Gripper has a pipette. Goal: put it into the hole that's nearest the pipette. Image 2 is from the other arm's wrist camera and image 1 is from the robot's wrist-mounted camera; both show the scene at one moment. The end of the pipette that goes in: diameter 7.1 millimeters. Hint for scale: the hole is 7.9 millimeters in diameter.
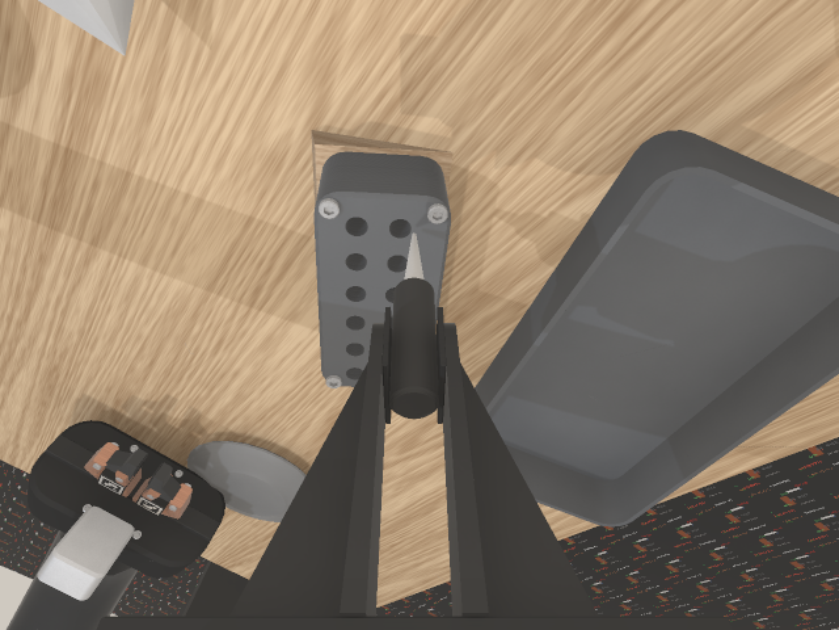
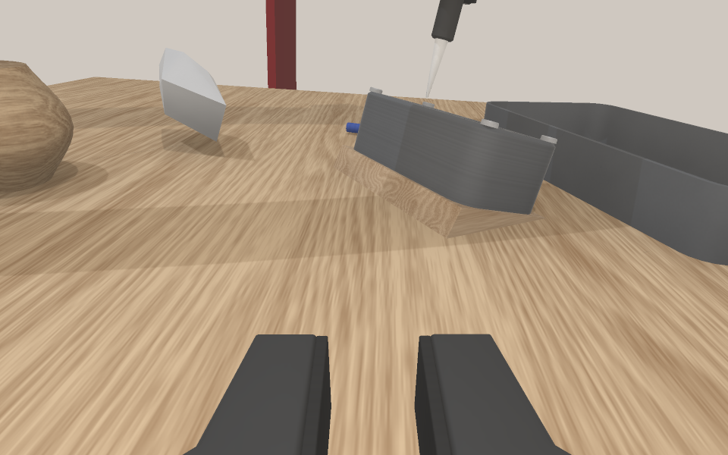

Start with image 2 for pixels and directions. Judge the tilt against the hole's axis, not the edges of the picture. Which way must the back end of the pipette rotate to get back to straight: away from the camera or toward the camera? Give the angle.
Away from the camera, 2°
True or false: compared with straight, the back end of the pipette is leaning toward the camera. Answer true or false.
true
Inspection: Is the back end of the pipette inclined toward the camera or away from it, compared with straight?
The back end is inclined 2° toward the camera.
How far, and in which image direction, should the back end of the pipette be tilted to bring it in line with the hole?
2° to the right
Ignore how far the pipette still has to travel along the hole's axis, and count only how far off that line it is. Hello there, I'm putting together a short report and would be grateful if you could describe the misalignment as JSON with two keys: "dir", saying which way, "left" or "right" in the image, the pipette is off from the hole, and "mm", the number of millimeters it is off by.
{"dir": "right", "mm": 3}
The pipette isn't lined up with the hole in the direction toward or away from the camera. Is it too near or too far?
Too far
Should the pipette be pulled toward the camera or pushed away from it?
pulled
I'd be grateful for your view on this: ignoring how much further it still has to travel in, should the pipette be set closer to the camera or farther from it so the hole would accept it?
closer
